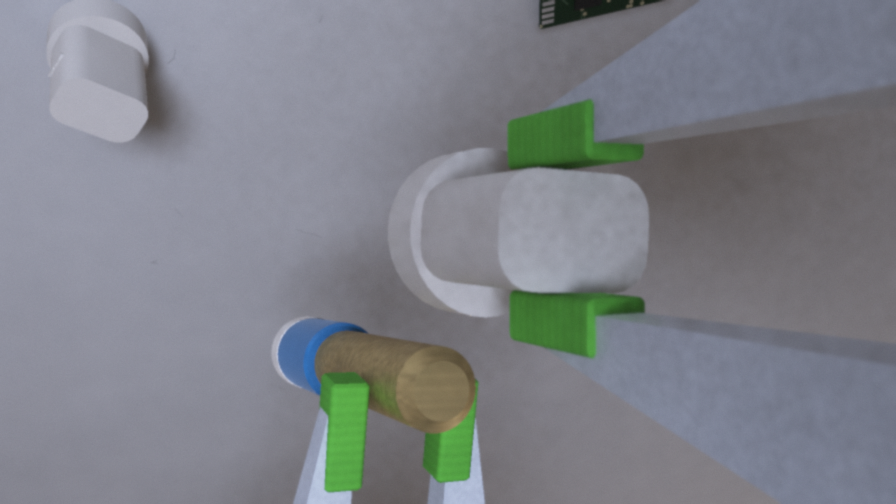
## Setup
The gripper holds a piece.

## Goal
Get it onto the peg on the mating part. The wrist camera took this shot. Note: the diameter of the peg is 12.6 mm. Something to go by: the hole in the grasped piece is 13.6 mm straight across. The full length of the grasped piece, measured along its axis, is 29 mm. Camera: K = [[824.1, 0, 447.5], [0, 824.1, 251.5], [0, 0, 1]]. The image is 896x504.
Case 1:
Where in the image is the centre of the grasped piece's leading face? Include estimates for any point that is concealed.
[461, 232]
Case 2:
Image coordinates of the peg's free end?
[442, 391]
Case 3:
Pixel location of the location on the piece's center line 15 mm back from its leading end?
[512, 232]
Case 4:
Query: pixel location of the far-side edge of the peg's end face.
[469, 391]
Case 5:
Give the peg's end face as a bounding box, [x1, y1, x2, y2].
[414, 361, 469, 421]
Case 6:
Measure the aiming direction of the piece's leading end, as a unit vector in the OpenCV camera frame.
[-0.42, -0.02, 0.91]
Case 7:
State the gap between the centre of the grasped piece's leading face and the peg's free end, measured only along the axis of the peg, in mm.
2
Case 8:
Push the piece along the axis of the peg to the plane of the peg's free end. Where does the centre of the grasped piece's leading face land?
[456, 233]
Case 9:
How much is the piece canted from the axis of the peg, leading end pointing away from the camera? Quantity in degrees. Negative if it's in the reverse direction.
-1
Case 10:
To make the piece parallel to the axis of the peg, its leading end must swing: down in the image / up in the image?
down
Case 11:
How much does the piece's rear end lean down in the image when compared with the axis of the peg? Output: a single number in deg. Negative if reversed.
3
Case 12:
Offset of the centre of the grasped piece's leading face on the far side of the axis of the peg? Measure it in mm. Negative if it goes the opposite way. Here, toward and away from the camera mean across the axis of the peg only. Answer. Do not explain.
1
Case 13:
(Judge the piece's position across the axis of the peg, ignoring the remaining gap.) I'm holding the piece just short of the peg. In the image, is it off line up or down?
up
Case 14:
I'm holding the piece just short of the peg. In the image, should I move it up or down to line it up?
down
